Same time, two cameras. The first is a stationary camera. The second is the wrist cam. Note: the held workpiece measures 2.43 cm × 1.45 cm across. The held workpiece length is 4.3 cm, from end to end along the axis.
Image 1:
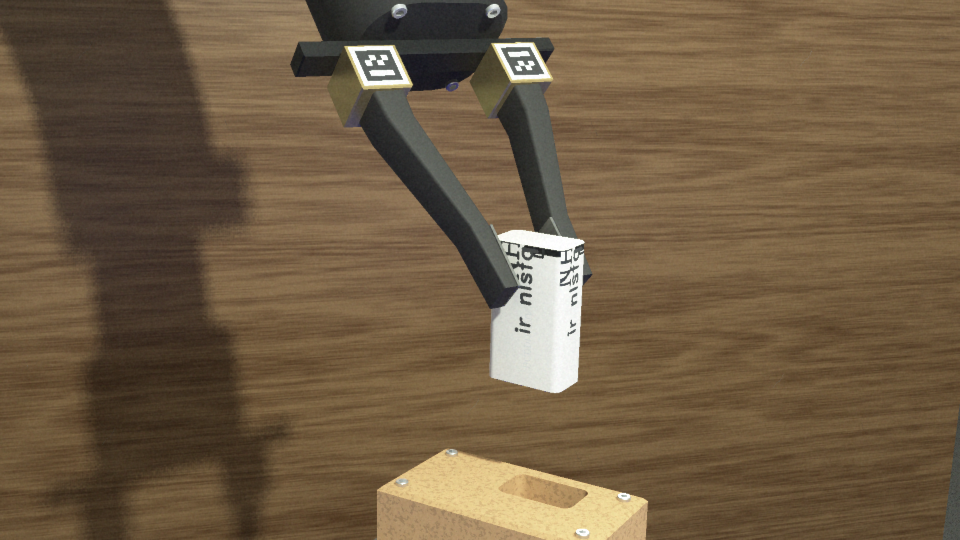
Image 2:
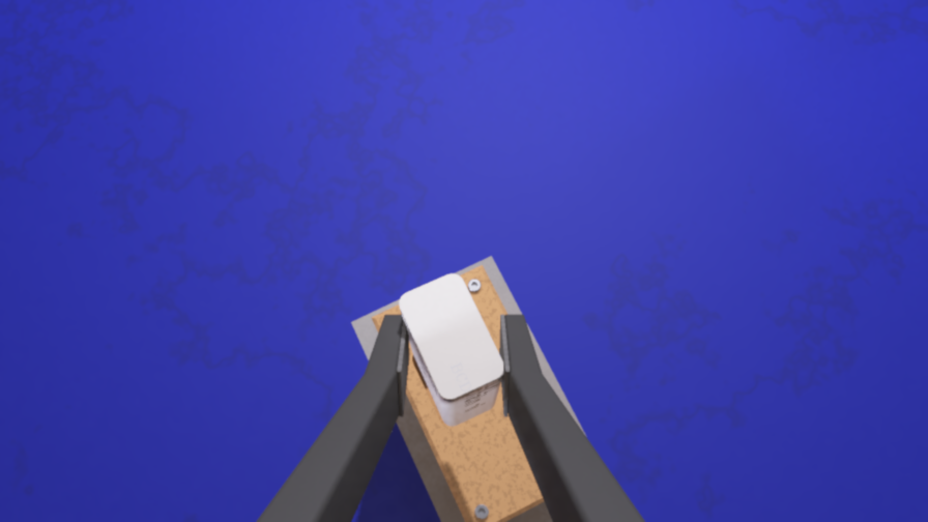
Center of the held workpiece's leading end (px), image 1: [533, 378]
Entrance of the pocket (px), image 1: [543, 490]
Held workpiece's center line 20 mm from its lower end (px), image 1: [535, 314]
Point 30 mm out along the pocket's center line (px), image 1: [546, 397]
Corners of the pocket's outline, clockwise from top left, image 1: [494, 489], [519, 472], [591, 491], [568, 510]
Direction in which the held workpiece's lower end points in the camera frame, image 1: [-0.02, 0.96, 0.27]
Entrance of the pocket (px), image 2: [448, 380]
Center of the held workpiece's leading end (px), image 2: [453, 374]
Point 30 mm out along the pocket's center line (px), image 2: [444, 363]
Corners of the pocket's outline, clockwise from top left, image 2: [408, 354], [453, 332], [490, 406], [444, 429]
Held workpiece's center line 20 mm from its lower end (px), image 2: [452, 358]
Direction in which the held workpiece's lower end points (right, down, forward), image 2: [0.00, 0.33, 0.94]
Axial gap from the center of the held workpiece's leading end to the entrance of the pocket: 35.3 mm
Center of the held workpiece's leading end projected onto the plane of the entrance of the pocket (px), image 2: [456, 392]
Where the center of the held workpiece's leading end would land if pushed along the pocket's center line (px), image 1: [529, 488]
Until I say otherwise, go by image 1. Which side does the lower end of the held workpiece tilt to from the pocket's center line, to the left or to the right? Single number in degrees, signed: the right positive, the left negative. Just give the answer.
0
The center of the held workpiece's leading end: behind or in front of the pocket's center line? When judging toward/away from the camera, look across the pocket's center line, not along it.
Behind
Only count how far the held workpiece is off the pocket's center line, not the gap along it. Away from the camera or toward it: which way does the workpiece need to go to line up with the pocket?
toward
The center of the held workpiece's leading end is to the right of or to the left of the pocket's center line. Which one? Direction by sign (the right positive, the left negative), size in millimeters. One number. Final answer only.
-4.1
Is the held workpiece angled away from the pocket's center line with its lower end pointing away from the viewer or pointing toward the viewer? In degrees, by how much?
Away, 2°
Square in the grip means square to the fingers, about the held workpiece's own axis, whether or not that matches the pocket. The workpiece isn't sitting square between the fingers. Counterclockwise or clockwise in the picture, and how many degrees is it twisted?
Counterclockwise, 25°
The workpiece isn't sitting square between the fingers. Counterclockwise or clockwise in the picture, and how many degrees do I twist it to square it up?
Clockwise, 25°
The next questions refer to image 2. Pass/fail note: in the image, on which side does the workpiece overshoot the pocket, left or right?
Right
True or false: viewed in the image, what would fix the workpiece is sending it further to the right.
False
